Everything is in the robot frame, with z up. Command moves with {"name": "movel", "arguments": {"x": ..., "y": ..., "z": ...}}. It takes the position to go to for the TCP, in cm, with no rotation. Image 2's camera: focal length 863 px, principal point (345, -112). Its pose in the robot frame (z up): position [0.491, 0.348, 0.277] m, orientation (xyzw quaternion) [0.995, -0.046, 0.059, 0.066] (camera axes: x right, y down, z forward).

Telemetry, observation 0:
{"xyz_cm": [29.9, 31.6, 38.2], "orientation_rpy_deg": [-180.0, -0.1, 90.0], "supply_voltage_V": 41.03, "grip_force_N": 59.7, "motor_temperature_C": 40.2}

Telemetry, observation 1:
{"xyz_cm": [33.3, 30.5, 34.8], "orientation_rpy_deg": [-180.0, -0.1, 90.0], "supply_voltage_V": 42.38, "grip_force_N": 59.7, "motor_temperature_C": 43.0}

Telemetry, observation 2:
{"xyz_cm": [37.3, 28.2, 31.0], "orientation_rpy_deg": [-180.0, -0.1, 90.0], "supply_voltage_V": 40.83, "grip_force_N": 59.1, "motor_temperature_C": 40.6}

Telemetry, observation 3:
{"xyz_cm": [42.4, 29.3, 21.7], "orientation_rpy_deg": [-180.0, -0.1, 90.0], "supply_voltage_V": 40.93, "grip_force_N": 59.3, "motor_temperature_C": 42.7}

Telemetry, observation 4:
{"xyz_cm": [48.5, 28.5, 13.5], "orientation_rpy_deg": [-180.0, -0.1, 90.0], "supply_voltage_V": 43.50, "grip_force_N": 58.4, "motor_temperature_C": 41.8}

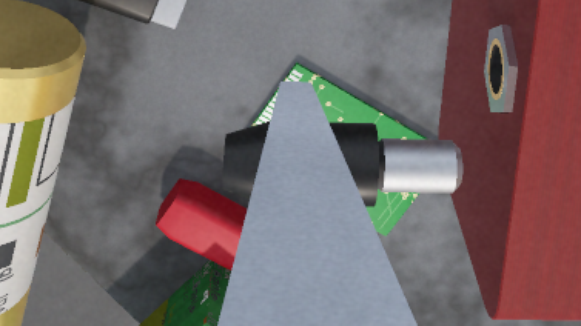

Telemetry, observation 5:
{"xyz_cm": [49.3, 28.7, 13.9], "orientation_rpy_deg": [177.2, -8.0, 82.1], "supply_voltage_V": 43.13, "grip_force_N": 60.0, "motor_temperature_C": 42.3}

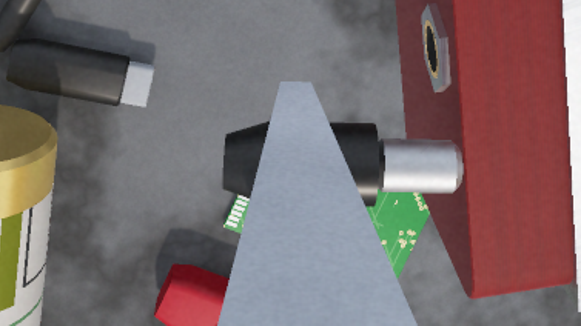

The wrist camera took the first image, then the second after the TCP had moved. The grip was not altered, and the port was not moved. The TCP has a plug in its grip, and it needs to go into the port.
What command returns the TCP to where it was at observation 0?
{"name": "movel", "arguments": {"x": 29.9, "y": 31.6, "z": 38.2}}

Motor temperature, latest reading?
42.3 C

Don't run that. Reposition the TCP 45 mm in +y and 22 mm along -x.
{"name": "movel", "arguments": {"x": 47.1, "y": 33.2, "z": 13.9}}
